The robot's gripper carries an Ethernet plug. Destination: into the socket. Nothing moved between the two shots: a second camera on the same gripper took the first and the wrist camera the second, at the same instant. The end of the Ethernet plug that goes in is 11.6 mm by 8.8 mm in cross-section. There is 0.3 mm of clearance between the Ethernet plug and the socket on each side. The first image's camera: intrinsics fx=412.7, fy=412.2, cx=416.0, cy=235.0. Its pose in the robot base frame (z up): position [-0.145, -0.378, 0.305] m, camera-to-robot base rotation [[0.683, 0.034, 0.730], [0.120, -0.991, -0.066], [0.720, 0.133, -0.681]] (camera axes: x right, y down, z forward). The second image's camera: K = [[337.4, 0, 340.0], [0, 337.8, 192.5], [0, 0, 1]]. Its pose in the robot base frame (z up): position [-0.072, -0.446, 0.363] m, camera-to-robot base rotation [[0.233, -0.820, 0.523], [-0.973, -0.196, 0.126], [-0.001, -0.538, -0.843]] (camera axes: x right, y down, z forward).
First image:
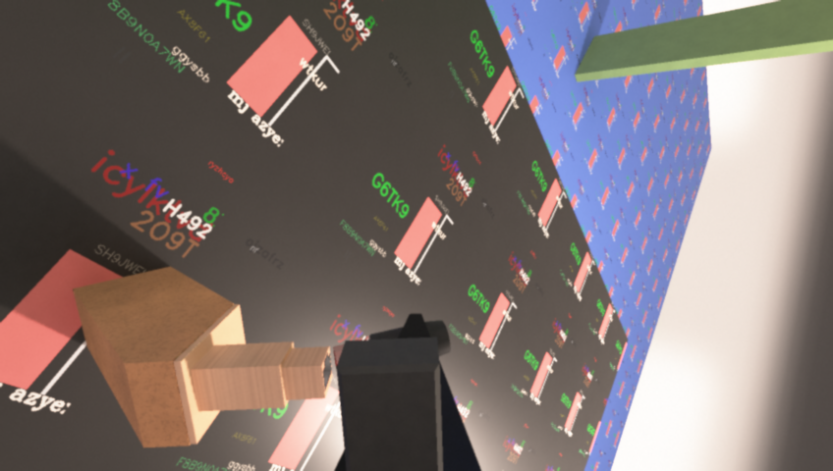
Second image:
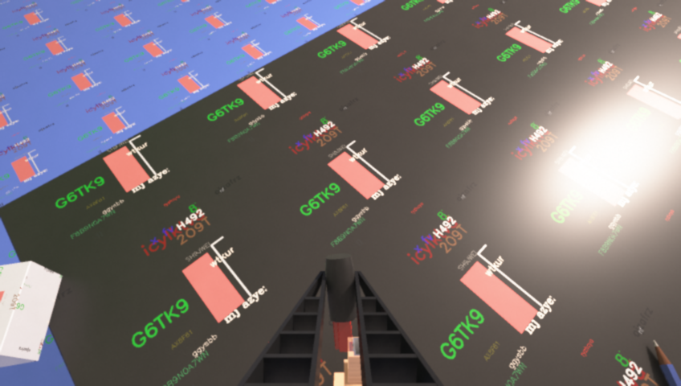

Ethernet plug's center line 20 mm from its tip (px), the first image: [384, 350]
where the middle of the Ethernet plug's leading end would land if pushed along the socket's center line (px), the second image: [346, 355]
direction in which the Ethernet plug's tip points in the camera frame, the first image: [-0.97, 0.18, -0.19]
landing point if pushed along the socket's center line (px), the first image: [321, 362]
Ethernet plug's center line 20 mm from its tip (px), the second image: [342, 307]
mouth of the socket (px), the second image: [362, 346]
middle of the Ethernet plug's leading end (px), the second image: [346, 346]
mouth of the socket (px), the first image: [327, 371]
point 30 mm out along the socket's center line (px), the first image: [398, 368]
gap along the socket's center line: 5.5 mm
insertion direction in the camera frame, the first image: [-1.00, 0.04, 0.00]
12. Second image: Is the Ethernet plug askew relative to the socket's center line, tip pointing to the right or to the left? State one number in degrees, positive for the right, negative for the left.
+6
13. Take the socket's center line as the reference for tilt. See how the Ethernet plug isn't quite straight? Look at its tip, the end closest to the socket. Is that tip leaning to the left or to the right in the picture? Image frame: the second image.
Right
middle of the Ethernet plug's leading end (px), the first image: [335, 361]
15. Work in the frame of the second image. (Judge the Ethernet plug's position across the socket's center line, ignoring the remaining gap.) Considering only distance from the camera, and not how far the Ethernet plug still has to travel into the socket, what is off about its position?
It is too close to the camera
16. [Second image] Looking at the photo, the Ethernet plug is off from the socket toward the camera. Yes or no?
Yes
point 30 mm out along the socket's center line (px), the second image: [362, 295]
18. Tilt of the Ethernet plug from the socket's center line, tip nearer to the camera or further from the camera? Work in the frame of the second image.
nearer
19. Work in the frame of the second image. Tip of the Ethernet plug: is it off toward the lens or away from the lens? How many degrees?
Toward the lens, 12°
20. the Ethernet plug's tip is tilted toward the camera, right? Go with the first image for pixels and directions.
yes
